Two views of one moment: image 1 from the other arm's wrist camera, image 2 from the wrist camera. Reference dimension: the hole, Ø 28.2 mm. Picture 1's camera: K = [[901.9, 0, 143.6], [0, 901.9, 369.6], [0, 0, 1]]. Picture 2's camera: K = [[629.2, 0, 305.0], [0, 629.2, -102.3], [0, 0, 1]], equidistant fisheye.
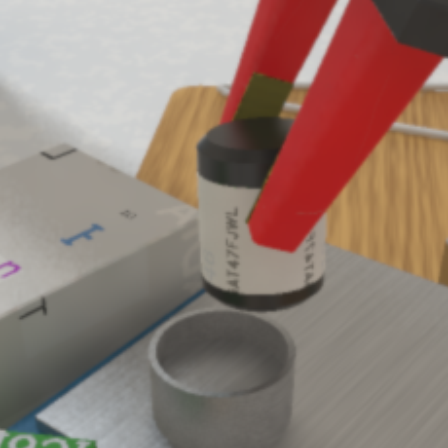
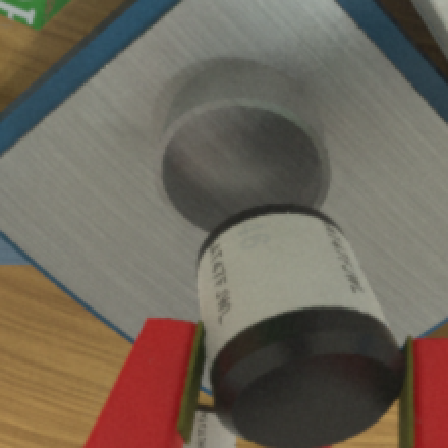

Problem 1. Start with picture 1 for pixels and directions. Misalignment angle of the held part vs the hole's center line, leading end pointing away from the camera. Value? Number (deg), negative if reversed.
-8
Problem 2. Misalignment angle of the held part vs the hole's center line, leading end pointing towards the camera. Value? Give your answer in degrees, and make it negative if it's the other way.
8
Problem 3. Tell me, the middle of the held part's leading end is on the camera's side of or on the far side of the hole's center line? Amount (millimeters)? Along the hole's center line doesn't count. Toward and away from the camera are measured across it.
far side, 6.9 mm
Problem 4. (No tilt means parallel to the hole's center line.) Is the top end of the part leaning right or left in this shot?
Left.
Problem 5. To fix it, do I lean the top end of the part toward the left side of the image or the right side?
Right side
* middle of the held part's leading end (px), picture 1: (262, 288)
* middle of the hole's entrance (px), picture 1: (221, 349)
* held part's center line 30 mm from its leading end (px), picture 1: (261, 148)
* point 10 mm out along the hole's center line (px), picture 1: (221, 310)
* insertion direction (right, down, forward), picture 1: [0.05, 0.77, 0.63]
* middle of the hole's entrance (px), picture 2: (241, 177)
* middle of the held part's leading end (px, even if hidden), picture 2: (271, 257)
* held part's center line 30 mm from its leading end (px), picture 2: (311, 389)
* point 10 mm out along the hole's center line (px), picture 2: (240, 208)
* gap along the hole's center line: 10.8 mm
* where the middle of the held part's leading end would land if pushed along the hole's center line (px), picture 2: (270, 220)
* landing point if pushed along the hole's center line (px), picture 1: (261, 330)
